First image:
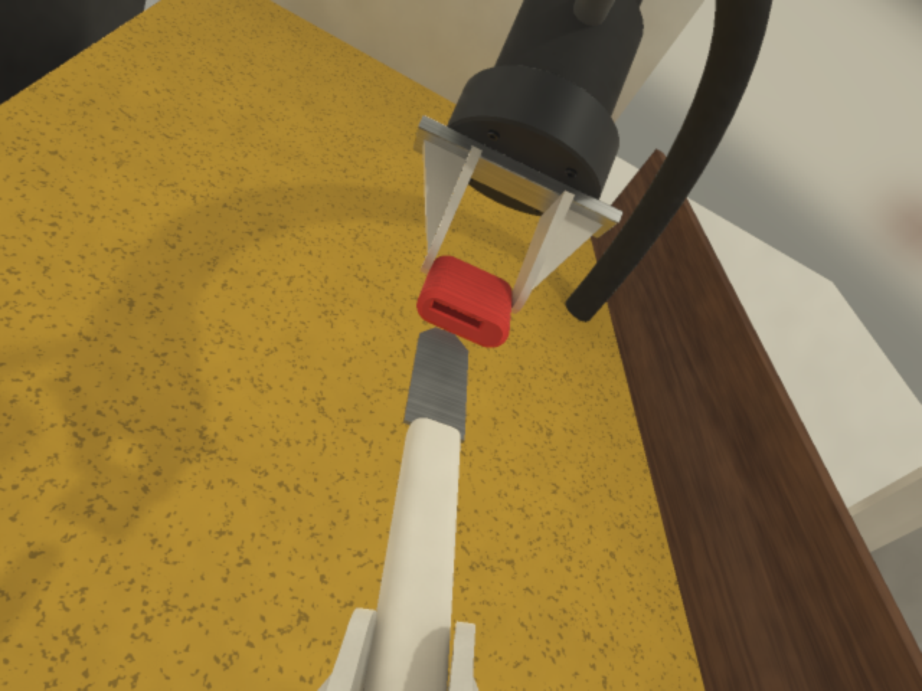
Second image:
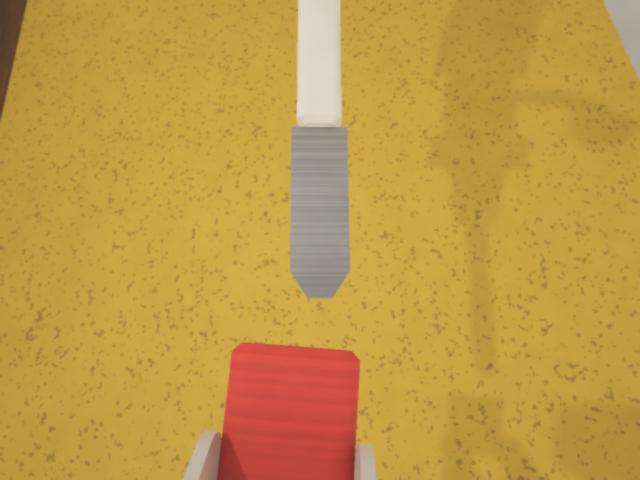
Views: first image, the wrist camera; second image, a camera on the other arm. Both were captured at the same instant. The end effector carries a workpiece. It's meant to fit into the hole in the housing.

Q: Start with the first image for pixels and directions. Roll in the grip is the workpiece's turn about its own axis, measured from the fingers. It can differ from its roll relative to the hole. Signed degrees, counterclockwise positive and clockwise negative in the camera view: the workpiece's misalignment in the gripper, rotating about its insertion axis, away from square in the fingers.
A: -18.0°
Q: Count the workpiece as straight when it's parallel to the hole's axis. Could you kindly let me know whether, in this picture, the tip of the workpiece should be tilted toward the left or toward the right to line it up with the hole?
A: The tip should be tilted toward the right.
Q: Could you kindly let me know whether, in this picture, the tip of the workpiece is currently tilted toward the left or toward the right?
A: The tip is tilted toward the left.
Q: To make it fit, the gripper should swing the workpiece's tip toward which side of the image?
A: Right
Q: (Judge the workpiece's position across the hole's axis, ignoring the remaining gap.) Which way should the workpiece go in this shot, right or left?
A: It should go right.
